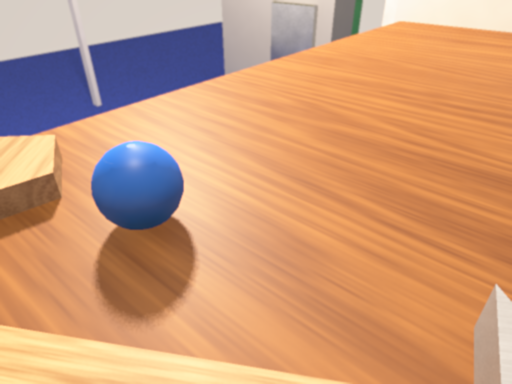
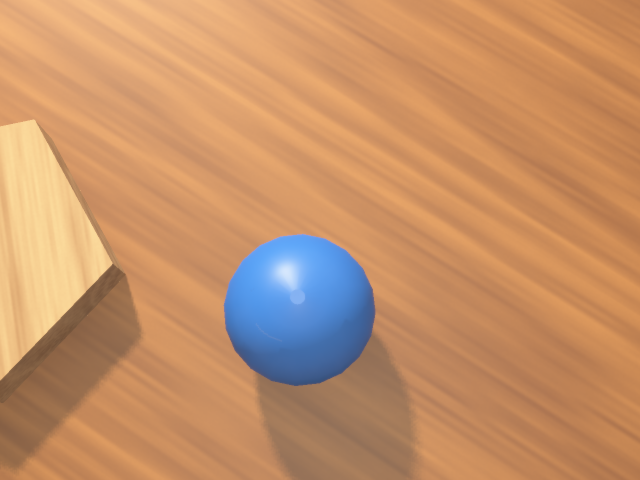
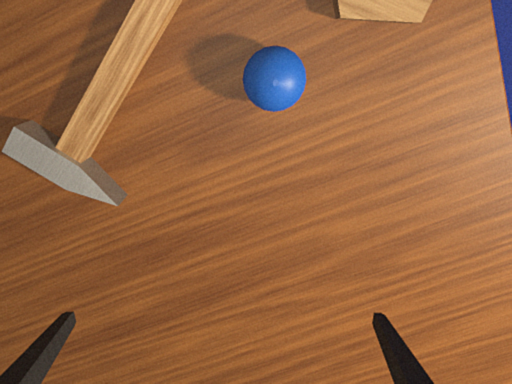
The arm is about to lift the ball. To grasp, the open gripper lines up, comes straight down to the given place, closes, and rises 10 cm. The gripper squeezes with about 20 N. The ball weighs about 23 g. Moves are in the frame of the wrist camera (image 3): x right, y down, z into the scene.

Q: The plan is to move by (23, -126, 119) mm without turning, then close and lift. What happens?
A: It slips out as the fingers close.
